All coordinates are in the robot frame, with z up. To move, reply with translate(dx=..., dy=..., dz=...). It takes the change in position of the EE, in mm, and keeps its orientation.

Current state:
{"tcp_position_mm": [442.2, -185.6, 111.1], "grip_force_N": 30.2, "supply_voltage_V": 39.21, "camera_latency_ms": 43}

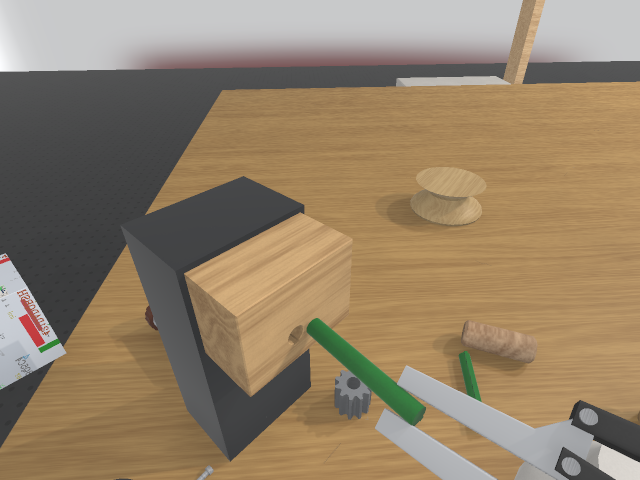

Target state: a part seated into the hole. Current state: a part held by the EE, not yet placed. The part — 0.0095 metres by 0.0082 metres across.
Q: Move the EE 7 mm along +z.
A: translate(dx=0.0, dy=0.0, dz=7.0)

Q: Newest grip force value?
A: 30.2 N
